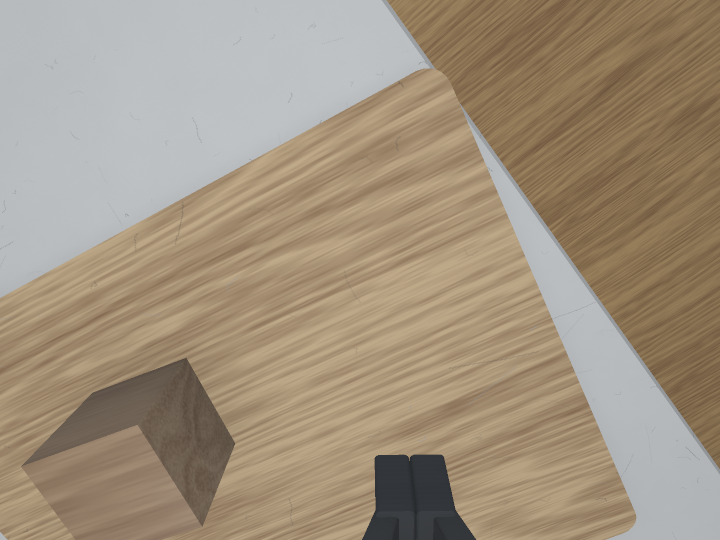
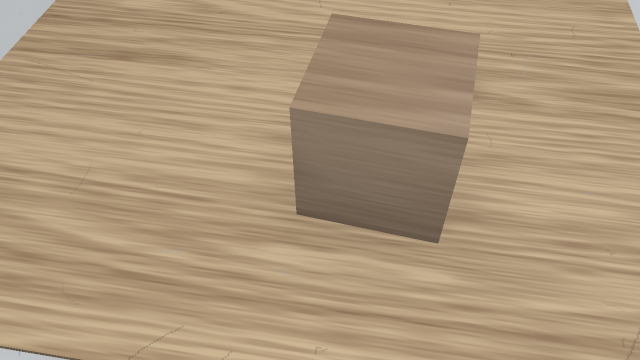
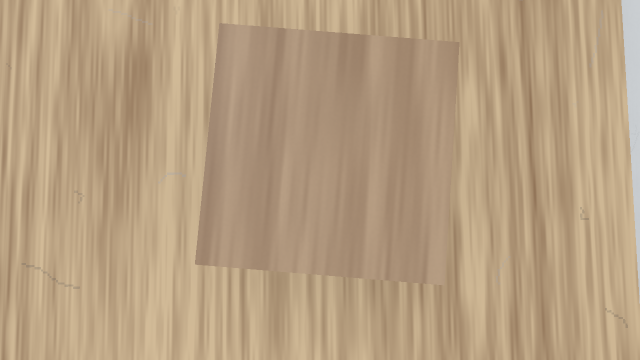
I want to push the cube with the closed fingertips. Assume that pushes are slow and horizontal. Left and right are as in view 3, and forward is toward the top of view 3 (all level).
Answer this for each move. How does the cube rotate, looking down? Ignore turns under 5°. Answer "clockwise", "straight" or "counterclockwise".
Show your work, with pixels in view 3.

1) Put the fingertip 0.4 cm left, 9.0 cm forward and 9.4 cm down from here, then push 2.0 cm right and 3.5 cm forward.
Center of mass: [328, 167]
Path: [307, 346] to [377, 222]
Looking along the push, its line passes 2.0 cm right of the center of mass.
Pushing on the right turns it counterclockwise.
Answer: counterclockwise
